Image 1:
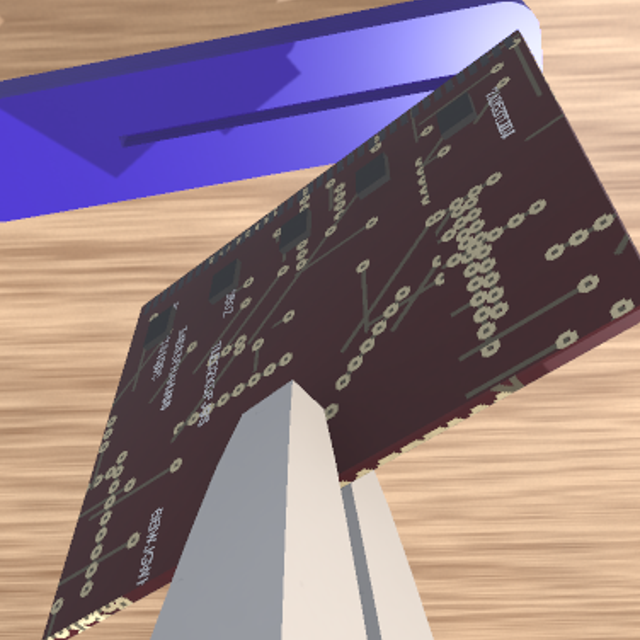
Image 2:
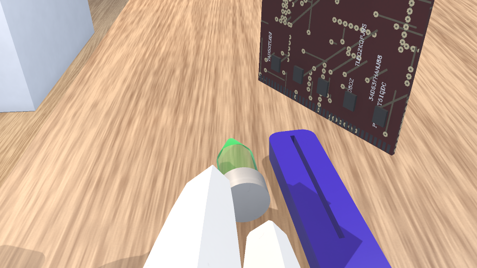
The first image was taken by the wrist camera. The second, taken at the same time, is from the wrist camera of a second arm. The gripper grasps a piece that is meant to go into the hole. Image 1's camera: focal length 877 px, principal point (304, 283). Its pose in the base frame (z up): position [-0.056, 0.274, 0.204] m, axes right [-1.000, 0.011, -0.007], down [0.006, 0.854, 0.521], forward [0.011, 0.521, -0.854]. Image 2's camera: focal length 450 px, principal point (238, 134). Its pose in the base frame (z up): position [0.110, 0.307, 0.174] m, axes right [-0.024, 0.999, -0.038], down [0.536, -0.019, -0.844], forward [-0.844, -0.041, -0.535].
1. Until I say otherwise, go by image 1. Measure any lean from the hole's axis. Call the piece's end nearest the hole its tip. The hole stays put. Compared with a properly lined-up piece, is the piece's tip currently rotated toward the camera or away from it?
The tip is rotated 3° toward the camera.

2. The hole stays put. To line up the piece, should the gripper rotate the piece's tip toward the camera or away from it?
Rotate the tip 3° away from the camera.

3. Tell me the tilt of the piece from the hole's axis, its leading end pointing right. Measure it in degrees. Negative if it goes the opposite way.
1

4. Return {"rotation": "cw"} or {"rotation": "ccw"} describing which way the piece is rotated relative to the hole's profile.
{"rotation": "ccw"}

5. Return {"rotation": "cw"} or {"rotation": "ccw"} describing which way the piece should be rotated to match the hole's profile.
{"rotation": "cw"}
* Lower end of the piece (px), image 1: (313, 185)
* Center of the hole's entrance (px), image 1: (312, 106)
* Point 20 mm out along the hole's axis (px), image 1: (312, 147)
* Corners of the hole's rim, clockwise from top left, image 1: (122, 135), (509, 64), (510, 76), (126, 146)
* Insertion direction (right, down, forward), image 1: [0.01, -0.52, 0.85]
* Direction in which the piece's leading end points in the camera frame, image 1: [0.02, -0.57, 0.82]
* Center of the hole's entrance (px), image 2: (313, 179)
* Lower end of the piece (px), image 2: (317, 112)
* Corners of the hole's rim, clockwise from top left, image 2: (290, 136), (294, 136), (344, 236), (338, 236)
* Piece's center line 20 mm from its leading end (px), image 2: (323, 69)
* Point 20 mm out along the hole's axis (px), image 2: (315, 143)
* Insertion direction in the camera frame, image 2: [0.04, 0.84, 0.54]
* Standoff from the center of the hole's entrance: 0.0354 m
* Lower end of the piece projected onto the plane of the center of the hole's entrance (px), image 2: (313, 178)
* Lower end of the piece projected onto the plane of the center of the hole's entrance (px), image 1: (312, 106)

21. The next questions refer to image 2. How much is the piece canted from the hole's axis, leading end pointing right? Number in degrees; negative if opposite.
-3

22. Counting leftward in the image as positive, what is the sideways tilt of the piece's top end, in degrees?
-3°
